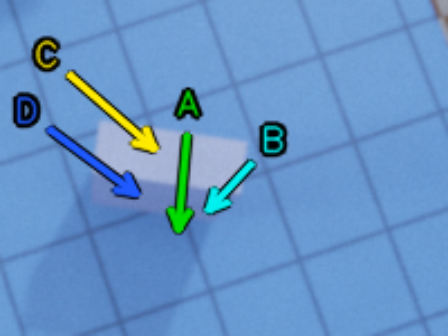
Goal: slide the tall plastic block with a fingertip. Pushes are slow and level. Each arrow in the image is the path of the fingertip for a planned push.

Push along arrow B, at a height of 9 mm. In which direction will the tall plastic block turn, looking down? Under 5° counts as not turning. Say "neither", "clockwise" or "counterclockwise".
clockwise
